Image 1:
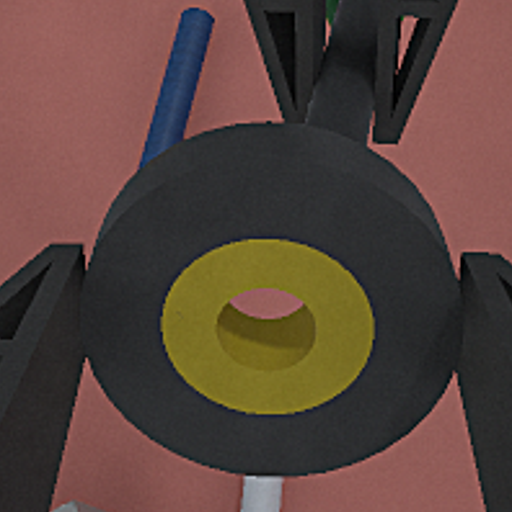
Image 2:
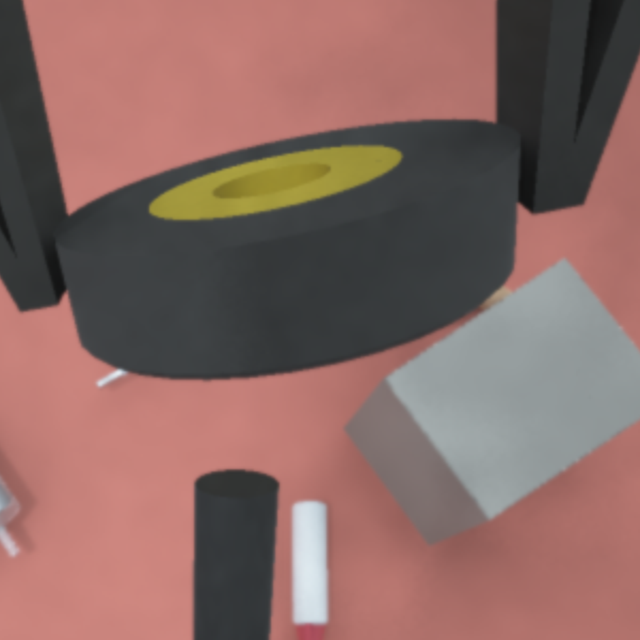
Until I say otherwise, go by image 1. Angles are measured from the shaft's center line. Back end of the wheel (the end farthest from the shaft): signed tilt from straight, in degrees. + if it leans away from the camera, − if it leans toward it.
-11°
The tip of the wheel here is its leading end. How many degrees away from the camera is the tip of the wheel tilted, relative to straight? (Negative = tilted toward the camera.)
11°
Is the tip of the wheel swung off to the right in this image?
No.
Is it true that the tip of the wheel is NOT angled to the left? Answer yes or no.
no
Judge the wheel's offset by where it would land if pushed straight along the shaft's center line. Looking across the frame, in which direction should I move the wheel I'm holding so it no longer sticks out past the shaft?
To the right.
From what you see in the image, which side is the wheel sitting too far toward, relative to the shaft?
The left
